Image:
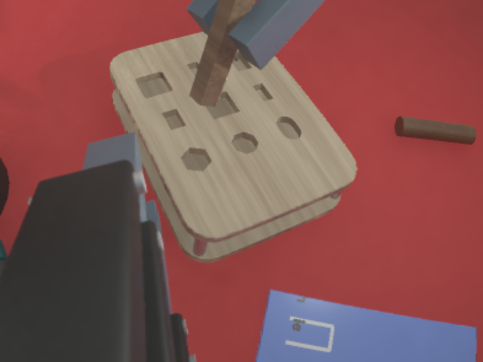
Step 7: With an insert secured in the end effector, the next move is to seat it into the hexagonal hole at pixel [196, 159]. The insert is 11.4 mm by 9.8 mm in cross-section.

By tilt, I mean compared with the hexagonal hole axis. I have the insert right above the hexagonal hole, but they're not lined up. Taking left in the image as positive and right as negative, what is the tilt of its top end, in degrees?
-9.9°

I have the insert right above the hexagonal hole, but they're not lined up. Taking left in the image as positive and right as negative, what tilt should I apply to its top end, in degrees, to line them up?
9.9°

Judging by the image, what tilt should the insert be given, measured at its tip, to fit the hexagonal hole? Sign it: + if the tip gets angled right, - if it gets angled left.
9.9°

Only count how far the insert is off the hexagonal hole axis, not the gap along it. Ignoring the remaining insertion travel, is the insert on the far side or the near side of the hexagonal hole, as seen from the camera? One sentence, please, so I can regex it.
It is on the far side.

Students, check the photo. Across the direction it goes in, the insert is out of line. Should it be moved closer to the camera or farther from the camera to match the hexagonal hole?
Closer

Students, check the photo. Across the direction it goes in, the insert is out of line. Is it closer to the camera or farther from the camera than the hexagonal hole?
Farther

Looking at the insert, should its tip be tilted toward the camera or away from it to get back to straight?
away

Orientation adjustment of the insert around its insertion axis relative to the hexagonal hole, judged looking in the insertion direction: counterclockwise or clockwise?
clockwise

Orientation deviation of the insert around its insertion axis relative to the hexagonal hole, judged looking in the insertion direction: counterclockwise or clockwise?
counterclockwise

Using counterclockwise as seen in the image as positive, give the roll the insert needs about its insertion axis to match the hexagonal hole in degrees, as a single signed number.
-15.2
